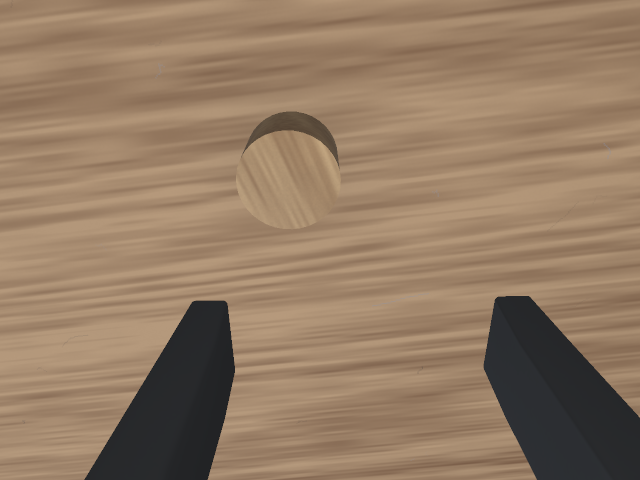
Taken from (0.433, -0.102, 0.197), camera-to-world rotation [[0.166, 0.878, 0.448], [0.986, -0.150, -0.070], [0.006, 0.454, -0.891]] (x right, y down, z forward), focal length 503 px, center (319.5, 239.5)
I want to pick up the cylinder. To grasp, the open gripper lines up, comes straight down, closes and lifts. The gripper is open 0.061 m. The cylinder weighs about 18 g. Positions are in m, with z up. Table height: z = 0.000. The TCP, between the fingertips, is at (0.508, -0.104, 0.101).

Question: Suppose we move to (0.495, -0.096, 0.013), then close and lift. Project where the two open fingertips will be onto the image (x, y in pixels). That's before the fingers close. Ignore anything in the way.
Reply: (277, 164) and (438, 162)

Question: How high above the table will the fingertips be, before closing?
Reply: 0.013 m

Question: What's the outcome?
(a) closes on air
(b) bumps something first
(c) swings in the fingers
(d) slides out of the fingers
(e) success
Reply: b

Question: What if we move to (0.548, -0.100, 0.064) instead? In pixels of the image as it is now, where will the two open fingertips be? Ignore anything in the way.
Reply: (288, 362) and (469, 359)

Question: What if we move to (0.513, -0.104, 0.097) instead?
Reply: (238, 344) and (484, 341)

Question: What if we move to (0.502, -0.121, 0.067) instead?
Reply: (188, 256) and (395, 253)

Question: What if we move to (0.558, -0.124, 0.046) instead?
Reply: (233, 359) and (392, 357)
